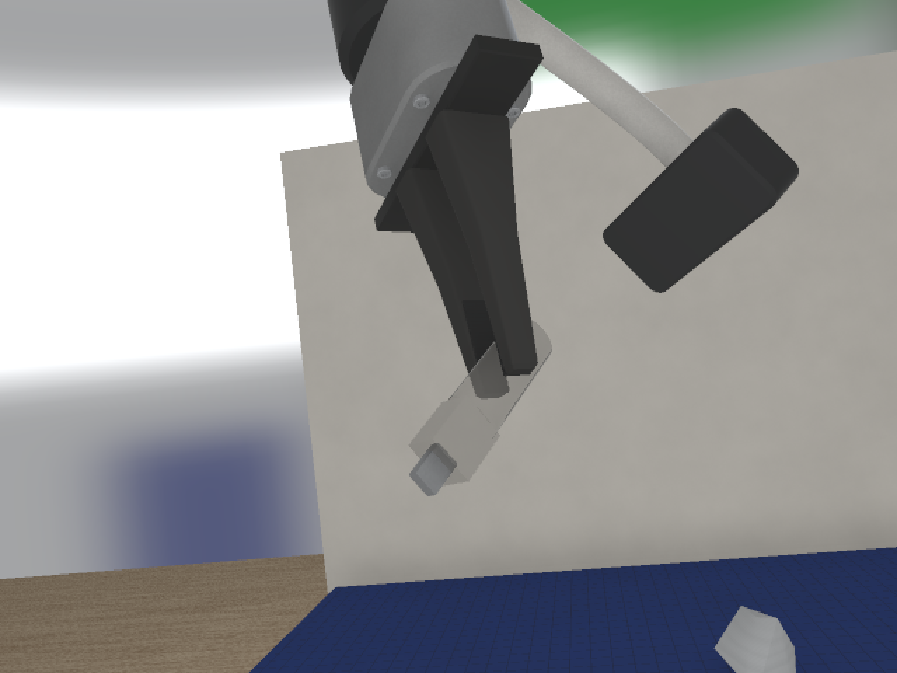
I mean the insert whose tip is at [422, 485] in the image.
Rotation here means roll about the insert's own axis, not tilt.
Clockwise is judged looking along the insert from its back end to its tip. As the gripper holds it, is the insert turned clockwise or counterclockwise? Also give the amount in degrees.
counterclockwise, 16.6 degrees

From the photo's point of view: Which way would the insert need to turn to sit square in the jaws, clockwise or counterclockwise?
counterclockwise

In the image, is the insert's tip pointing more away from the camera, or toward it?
toward
